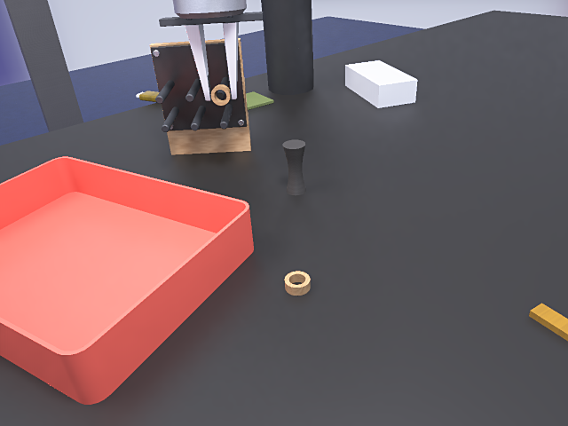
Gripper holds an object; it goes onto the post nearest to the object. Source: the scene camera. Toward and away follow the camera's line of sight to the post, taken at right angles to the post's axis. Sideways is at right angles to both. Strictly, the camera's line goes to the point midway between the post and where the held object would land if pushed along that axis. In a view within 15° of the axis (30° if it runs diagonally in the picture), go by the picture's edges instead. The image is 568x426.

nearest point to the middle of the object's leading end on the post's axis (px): [219, 97]
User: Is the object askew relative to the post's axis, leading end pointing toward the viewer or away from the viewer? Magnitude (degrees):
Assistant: Can't tell exactly from this view: probably between 14° toward and 17° away. A closer look or another angle would help.
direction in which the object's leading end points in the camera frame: [0.09, -0.46, 0.88]
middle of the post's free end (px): [219, 96]
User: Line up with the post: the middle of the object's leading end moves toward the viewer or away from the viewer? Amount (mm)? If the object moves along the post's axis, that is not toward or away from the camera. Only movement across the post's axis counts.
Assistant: 3.6 mm away
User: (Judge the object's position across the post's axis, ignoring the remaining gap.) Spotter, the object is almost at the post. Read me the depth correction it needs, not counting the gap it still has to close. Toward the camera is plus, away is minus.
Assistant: -3.6 mm
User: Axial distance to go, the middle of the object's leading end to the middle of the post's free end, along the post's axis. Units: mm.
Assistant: Hard to tell at this size: about 0 to 13 mm. A closer look would help.
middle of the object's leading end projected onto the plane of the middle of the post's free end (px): [222, 93]
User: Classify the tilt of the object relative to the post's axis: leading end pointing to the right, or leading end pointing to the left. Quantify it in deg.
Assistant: Unclear from this view: probably between 1° left and 28° right. I'd look again from closer, or from another side.
